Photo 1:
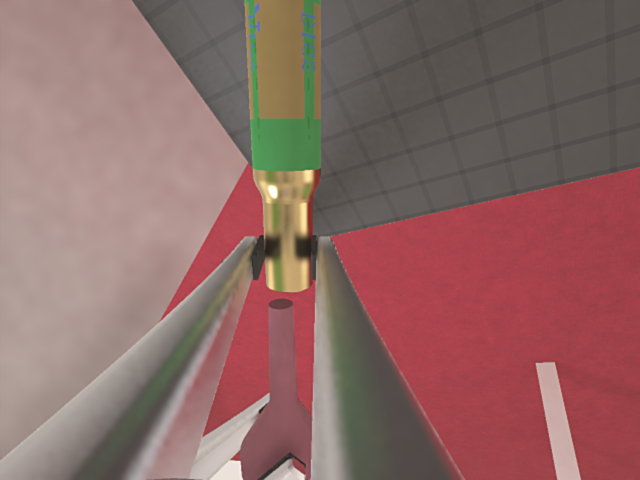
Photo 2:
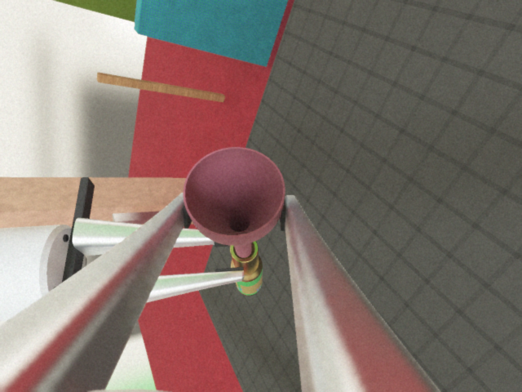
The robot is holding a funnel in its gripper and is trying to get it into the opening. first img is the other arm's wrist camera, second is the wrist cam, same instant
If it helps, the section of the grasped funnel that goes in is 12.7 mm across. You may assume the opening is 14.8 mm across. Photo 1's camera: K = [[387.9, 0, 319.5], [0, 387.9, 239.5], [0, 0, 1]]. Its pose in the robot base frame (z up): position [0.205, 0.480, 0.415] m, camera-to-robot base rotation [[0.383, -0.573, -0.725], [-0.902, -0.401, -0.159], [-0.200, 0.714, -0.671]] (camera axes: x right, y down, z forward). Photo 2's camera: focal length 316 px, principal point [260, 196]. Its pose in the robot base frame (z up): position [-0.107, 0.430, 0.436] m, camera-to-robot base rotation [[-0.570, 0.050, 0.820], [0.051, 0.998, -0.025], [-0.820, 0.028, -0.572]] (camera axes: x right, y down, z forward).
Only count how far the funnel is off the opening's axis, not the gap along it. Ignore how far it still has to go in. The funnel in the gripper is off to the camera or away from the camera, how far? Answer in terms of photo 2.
To the camera, 3.9 mm.

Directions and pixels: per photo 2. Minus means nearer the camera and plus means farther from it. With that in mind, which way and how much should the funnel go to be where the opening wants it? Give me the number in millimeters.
+3.9 mm

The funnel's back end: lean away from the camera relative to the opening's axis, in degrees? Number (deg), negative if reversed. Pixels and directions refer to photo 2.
0
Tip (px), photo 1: [280, 303]
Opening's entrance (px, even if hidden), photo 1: [289, 283]
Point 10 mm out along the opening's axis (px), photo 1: [290, 305]
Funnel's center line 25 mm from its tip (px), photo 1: [282, 356]
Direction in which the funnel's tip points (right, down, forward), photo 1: [0.00, -0.96, -0.28]
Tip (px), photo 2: [243, 250]
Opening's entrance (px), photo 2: [244, 248]
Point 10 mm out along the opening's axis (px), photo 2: [243, 243]
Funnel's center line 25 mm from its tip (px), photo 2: [241, 236]
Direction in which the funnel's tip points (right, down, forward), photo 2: [0.00, 0.45, 0.89]
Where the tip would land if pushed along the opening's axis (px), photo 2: [244, 254]
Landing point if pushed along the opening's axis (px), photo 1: [280, 283]

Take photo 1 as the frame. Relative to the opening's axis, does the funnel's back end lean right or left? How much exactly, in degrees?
0°
